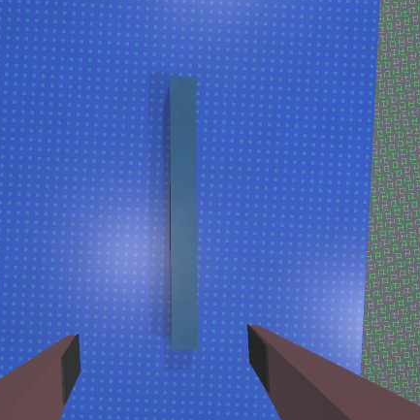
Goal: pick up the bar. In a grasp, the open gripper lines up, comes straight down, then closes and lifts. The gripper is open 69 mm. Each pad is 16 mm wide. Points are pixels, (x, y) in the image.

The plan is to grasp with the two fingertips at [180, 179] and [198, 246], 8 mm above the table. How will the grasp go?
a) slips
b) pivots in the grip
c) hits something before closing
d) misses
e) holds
c
